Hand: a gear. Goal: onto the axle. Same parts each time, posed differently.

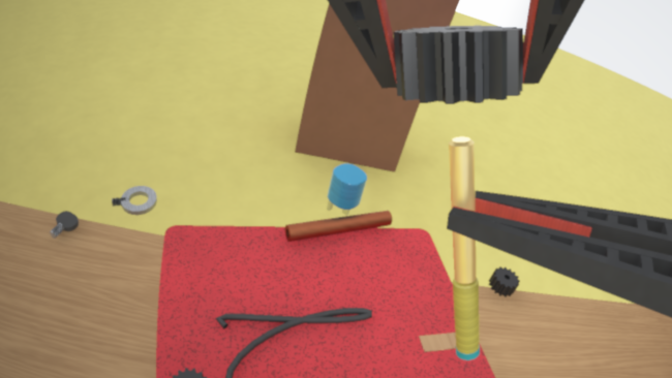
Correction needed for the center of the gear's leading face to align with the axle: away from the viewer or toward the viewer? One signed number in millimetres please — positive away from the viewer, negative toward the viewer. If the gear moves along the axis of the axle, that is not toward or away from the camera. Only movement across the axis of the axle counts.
0.0
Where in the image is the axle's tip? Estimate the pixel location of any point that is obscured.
(461, 139)
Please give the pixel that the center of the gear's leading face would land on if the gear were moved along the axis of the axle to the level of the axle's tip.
(461, 139)

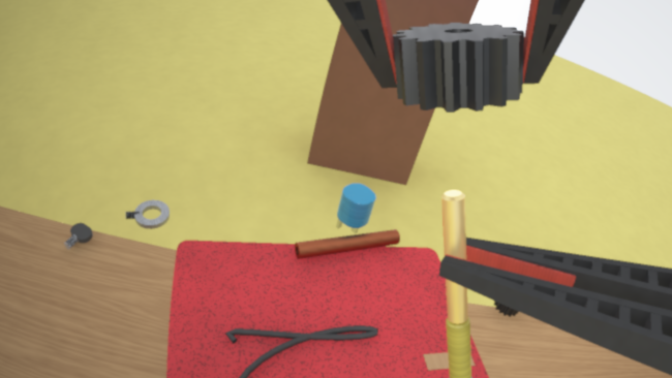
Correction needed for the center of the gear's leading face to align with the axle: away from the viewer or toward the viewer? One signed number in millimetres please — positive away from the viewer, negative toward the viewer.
2.3
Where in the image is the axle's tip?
(453, 193)
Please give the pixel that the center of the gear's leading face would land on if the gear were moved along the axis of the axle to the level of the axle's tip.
(462, 195)

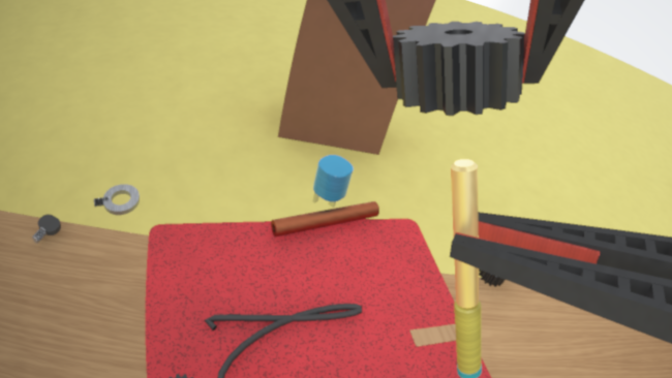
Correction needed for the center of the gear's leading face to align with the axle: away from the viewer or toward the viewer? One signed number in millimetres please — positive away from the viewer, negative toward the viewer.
-12.1
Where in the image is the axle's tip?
(464, 163)
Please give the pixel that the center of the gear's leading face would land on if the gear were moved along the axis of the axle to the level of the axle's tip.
(460, 147)

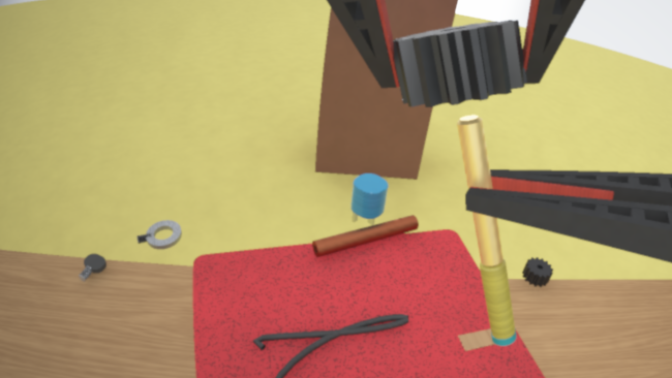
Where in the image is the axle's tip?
(468, 117)
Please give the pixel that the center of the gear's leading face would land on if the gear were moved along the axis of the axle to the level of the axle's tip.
(469, 117)

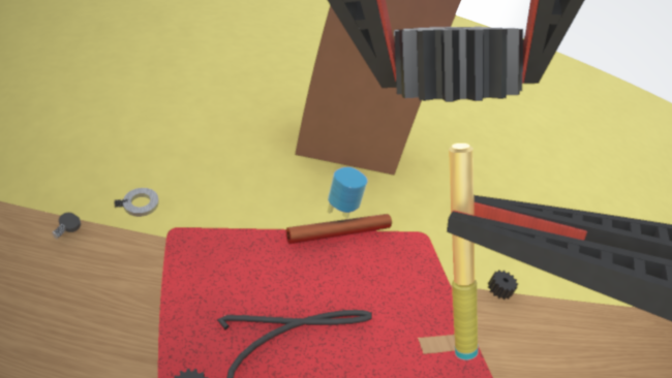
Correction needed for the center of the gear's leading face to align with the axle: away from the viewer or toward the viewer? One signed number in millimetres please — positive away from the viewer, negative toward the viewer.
4.2
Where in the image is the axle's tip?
(460, 145)
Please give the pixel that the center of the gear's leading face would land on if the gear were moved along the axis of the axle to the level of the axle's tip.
(460, 150)

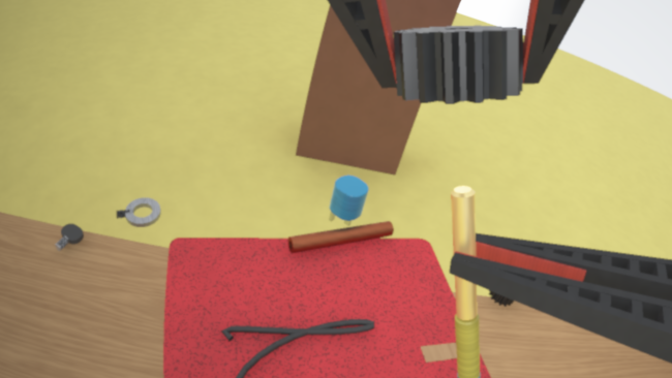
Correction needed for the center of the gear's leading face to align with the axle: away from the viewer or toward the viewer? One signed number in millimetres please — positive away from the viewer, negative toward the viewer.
0.0
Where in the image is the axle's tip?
(462, 189)
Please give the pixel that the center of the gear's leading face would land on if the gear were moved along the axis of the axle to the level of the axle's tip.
(462, 189)

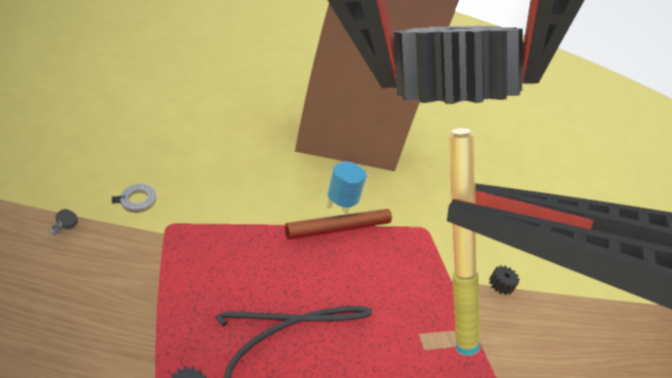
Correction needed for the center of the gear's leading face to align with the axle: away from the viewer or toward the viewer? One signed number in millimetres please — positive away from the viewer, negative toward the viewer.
-0.1
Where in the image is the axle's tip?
(461, 131)
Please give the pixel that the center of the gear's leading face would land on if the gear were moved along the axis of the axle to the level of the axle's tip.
(460, 131)

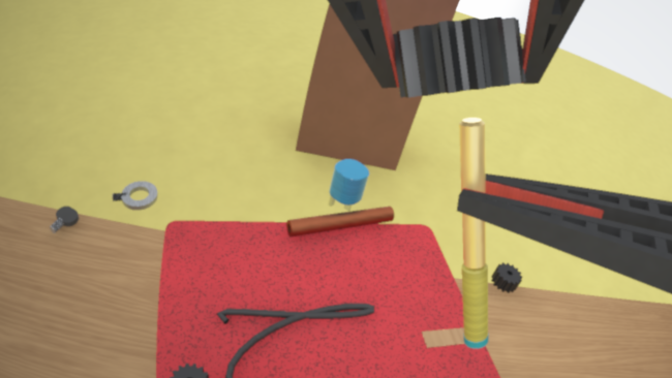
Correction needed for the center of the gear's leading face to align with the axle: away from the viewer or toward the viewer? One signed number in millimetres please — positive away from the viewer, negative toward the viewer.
0.5
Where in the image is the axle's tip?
(471, 119)
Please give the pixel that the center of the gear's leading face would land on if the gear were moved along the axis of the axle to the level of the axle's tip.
(463, 120)
